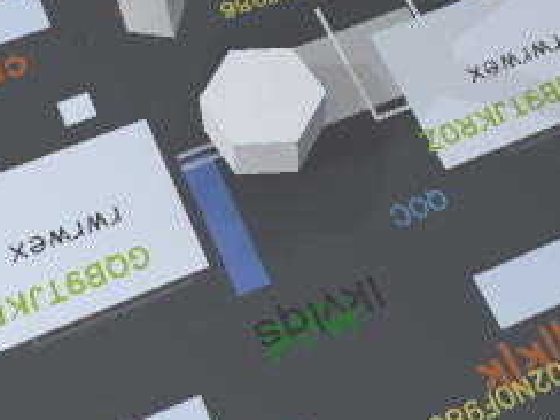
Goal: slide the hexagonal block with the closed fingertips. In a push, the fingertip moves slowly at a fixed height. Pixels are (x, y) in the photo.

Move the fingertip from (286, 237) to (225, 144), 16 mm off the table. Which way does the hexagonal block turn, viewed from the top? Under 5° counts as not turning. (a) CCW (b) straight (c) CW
c
